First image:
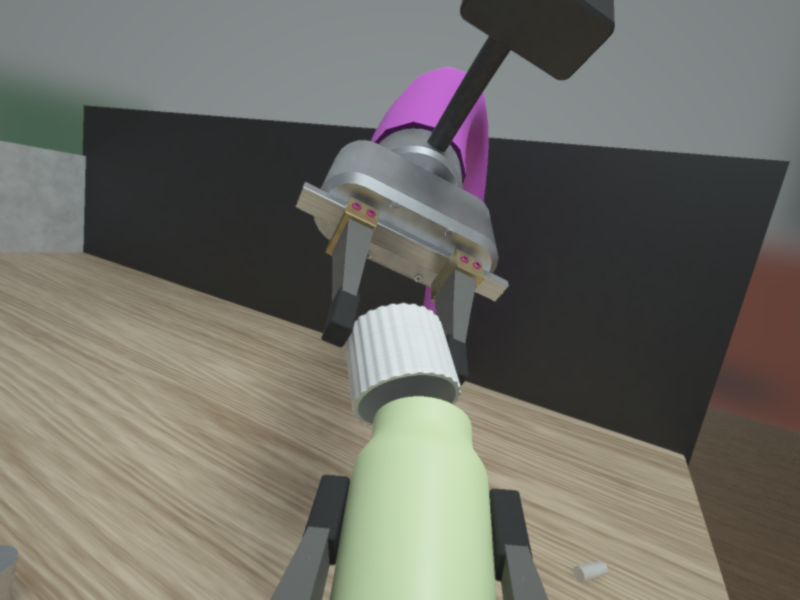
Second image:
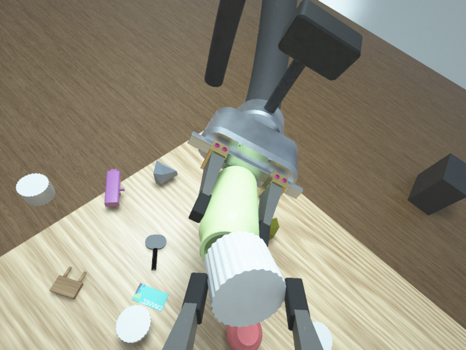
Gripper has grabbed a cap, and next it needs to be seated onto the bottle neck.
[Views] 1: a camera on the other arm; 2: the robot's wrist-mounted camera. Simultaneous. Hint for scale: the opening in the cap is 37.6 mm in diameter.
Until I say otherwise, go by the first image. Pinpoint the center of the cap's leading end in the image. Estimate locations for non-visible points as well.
[407, 402]

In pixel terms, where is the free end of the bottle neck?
[422, 424]

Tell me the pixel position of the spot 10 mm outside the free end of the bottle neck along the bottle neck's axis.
[423, 402]

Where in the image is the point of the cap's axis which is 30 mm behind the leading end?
[394, 339]

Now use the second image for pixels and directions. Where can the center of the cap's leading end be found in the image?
[236, 258]

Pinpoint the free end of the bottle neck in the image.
[226, 253]

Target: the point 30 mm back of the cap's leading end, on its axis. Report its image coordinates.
[249, 296]

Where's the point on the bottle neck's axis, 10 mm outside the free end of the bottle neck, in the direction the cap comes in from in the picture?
[224, 263]

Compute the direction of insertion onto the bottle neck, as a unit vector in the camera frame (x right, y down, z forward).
[0.07, -0.38, 0.92]

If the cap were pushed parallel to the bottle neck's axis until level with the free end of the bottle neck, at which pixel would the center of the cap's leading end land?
[237, 252]

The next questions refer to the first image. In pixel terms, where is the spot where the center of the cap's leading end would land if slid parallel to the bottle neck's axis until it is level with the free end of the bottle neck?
[406, 416]

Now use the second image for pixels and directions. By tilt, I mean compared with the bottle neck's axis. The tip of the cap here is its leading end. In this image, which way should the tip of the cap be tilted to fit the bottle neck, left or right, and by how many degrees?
Right, 16 degrees

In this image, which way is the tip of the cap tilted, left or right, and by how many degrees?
Left, 16 degrees

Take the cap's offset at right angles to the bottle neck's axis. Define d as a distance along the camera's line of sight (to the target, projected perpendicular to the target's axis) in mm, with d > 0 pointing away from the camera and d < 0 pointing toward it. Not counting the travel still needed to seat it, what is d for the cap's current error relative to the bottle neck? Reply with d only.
-2.0

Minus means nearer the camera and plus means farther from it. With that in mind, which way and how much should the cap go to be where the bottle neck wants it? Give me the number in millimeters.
+2.0 mm
